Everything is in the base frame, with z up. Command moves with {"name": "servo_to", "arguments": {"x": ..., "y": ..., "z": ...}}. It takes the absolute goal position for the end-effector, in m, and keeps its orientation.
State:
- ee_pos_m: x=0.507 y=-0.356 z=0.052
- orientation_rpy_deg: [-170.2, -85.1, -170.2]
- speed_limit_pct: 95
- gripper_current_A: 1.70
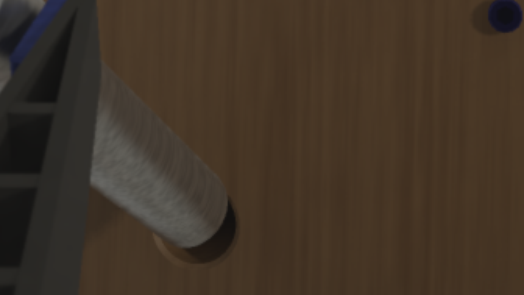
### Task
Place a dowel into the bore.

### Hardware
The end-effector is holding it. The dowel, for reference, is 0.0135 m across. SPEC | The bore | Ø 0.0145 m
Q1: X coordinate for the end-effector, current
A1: 0.507

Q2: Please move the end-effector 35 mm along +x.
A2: {"name": "servo_to", "arguments": {"x": 0.542, "y": -0.356, "z": 0.052}}
